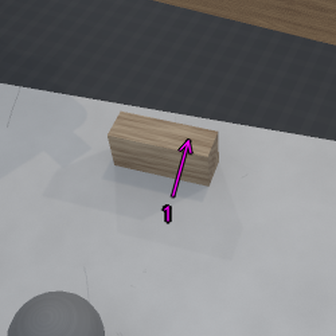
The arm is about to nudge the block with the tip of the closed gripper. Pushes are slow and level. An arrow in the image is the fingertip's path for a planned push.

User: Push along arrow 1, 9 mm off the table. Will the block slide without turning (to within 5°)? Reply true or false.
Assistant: false
